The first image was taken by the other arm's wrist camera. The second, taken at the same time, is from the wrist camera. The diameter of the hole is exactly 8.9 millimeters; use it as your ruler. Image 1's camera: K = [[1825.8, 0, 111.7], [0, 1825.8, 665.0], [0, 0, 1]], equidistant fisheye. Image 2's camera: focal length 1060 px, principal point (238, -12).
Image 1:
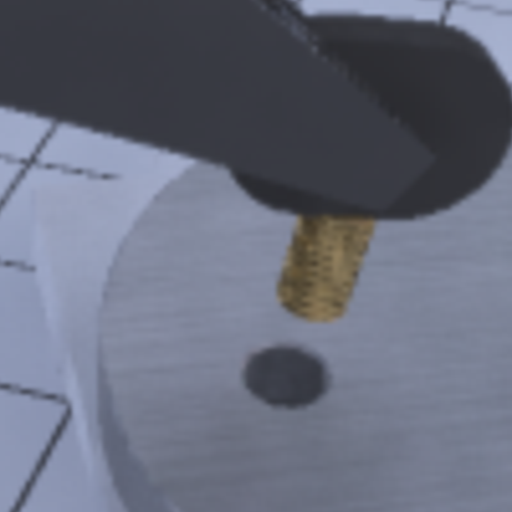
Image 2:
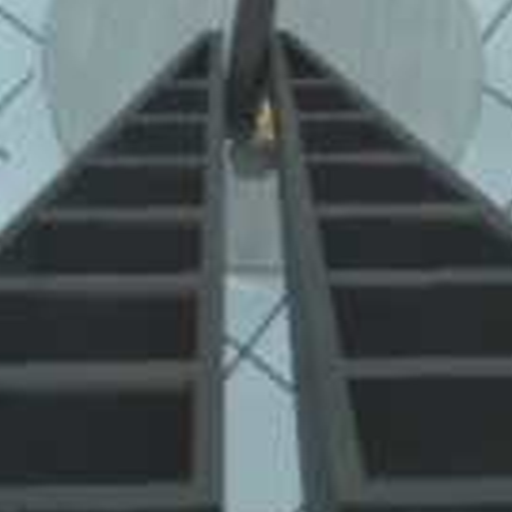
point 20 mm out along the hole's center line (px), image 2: (263, 116)
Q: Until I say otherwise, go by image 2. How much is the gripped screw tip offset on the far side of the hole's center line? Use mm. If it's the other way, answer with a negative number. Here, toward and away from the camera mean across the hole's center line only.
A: 2.0
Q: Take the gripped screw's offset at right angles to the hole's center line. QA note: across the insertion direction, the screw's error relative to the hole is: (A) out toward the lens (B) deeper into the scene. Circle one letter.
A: B
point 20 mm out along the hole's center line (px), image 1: (306, 238)
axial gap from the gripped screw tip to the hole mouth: 9.2 mm
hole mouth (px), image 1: (285, 373)
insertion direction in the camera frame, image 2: [-0.07, 0.47, 0.88]
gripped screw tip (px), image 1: (310, 300)
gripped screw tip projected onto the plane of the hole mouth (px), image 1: (301, 360)
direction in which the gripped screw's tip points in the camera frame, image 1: [-0.17, 0.64, 0.75]
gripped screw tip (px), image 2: (249, 126)
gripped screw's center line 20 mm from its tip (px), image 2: (250, 62)
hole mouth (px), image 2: (252, 156)
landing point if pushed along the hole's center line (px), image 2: (245, 143)
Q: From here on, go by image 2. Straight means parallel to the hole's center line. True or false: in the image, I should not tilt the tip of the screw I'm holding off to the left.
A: False
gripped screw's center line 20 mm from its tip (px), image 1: (360, 143)
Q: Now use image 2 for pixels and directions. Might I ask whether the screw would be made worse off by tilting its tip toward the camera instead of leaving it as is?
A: Yes
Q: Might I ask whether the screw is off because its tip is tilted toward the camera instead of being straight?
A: Yes
